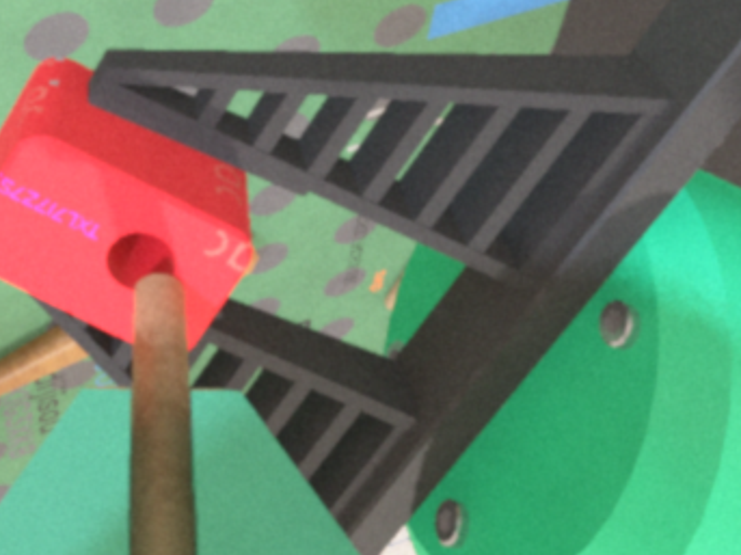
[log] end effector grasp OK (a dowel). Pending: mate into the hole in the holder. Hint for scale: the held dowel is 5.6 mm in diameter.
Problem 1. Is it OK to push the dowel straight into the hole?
No. Tilt the dowel's rear end 2° left and 2° toward the camera, pivoting on its tip. Move the dowel 2.2 mm left and 3.4 mm toward the camera. Then guide it straight in.
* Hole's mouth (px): (140, 262)
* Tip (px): (159, 294)
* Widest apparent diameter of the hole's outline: 71 px
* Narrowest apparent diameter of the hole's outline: 59 px
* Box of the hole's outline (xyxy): [105, 232, 176, 291]
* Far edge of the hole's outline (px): (139, 291)
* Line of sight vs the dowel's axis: 43°
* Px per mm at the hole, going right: 9.3
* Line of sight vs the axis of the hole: 39°
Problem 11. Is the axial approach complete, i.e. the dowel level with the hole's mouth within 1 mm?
Yes
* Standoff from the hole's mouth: 0.7 mm
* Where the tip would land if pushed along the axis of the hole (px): (159, 290)
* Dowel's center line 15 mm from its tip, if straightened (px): (155, 407)
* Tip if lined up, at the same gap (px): (140, 266)
